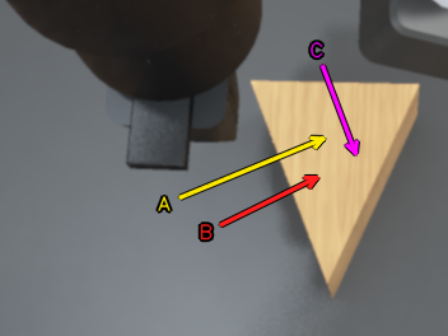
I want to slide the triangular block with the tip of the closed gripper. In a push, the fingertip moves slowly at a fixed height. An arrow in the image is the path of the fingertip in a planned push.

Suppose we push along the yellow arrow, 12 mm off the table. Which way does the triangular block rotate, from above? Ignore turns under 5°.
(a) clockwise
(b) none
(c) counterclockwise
a
